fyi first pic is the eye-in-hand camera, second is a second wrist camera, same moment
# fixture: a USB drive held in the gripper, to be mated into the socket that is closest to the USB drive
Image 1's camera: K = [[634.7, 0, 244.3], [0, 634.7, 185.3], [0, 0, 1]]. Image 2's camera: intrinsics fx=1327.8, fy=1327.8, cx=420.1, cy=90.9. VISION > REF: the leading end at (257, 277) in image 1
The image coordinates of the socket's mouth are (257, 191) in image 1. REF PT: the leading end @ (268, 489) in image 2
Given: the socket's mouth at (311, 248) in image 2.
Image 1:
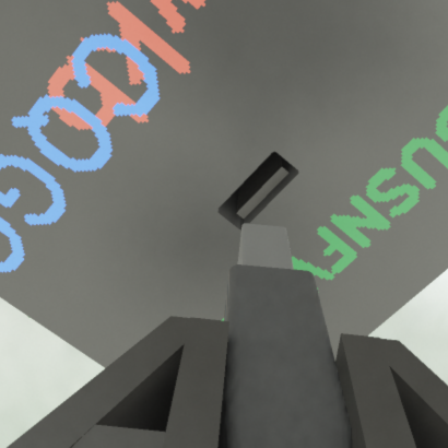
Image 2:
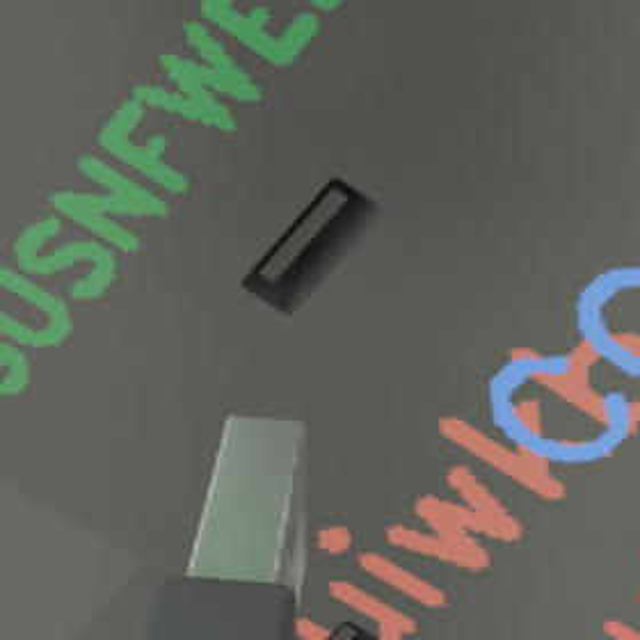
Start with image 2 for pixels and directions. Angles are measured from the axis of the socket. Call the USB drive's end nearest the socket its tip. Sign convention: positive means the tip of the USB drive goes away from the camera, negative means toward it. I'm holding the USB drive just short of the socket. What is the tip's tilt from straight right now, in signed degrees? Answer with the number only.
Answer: -5

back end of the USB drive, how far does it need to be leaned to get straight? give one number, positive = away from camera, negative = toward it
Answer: -5°
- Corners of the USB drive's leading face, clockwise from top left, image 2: (227, 412), (306, 418), (305, 560), (233, 554)
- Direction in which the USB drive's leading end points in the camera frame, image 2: [0.06, -0.52, 0.85]
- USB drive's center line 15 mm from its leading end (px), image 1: (263, 363)
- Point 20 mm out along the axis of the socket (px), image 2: (282, 428)

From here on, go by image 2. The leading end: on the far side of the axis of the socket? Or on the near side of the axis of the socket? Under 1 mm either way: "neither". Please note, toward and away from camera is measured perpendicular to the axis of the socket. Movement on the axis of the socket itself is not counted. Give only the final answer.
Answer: Far side

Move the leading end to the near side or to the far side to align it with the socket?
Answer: Near side
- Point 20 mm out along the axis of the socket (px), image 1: (253, 266)

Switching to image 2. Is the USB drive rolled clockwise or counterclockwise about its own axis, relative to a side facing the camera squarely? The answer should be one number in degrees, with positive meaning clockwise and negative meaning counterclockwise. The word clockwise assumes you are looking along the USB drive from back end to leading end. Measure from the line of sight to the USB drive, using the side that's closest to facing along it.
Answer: -9
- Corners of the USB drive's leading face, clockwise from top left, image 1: (242, 222), (286, 226), (272, 328), (230, 325)
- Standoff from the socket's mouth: 24 mm
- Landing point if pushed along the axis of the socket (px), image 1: (261, 184)
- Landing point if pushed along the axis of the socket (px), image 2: (305, 261)

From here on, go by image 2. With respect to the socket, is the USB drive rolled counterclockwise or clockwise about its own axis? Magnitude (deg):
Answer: 35 deg counterclockwise
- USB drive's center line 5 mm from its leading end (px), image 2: (254, 558)
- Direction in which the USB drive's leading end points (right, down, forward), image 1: [-0.01, -0.33, 0.94]

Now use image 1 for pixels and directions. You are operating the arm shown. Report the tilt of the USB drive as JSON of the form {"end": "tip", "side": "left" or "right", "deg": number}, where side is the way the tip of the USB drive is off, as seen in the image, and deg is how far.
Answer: {"end": "tip", "side": "left", "deg": 3}
